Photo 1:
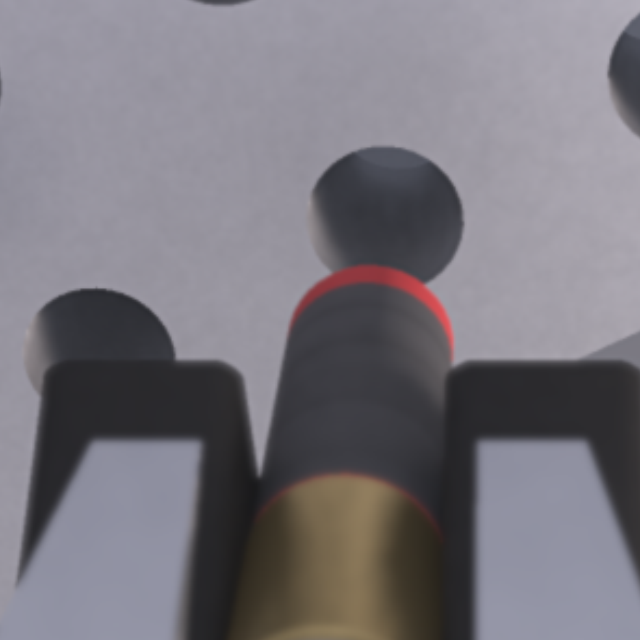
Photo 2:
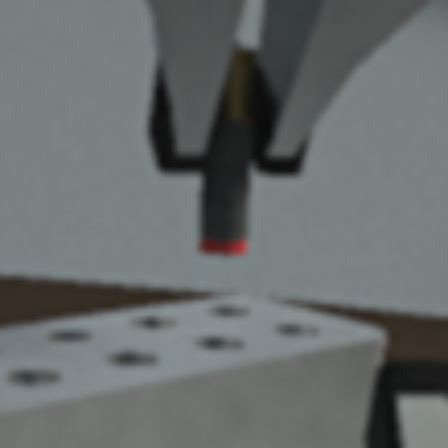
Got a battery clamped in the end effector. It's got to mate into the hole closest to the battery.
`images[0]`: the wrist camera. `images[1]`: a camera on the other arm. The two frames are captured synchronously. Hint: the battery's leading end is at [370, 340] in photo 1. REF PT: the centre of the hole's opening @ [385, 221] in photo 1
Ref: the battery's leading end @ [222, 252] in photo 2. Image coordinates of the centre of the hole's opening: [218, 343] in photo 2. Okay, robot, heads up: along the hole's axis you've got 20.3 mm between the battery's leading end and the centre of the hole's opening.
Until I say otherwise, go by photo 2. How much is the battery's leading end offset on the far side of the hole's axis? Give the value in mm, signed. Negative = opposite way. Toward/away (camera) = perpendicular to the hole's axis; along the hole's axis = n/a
-0.3
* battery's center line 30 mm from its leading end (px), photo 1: [344, 576]
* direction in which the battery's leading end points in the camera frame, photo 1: [0.00, -0.46, 0.89]
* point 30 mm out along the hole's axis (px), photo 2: [224, 207]
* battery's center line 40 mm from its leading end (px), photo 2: [230, 65]
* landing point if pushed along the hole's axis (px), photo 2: [218, 343]
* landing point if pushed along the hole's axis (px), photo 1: [383, 224]
